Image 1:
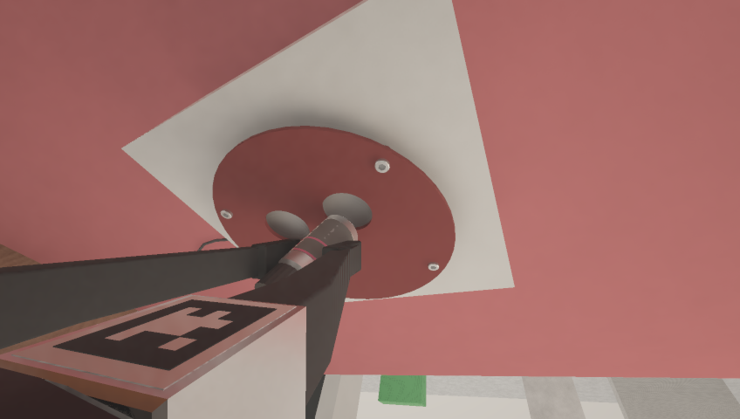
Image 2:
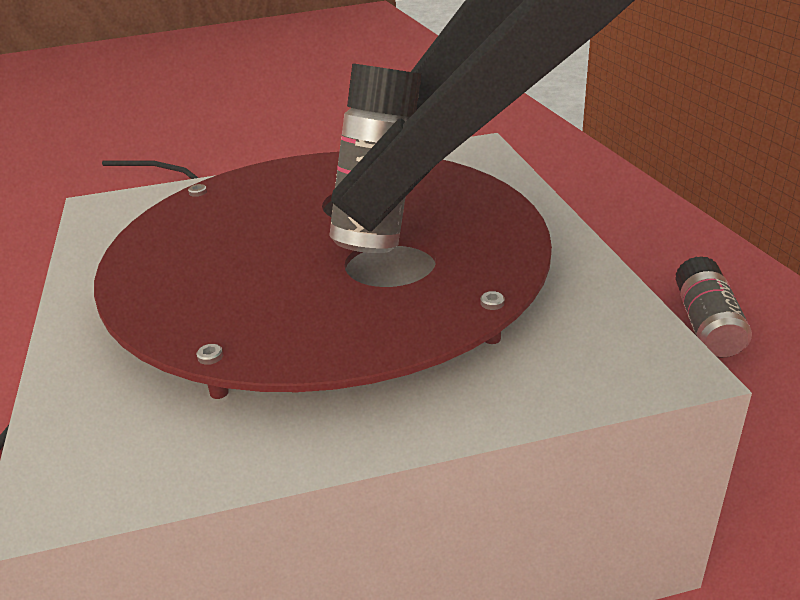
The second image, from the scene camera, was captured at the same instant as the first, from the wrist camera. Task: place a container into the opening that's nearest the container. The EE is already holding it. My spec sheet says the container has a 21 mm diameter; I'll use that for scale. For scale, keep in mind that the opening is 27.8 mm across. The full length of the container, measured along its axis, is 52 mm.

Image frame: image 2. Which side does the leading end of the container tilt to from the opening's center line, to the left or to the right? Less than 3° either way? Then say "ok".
left
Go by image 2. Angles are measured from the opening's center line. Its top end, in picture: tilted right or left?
right
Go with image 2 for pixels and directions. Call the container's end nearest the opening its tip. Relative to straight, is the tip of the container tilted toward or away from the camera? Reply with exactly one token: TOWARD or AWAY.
TOWARD
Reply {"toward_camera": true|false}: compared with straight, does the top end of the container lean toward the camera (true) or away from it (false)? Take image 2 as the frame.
{"toward_camera": false}
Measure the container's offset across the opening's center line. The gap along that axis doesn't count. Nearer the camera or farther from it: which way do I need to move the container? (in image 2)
Nearer the camera.
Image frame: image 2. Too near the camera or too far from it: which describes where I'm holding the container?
Too far from it.
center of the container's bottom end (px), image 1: (343, 229)
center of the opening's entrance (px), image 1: (346, 212)
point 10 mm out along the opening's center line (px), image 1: (342, 226)
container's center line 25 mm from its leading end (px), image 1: (314, 258)
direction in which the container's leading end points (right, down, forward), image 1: [0.47, -0.51, 0.72]
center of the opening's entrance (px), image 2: (390, 262)
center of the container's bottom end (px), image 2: (363, 245)
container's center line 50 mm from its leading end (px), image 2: (386, 76)
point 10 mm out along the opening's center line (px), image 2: (388, 233)
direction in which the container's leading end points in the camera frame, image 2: [-0.14, 0.95, 0.28]
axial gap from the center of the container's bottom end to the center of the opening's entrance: 4.2 mm
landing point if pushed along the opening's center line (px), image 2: (364, 257)
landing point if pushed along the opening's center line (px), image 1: (345, 223)
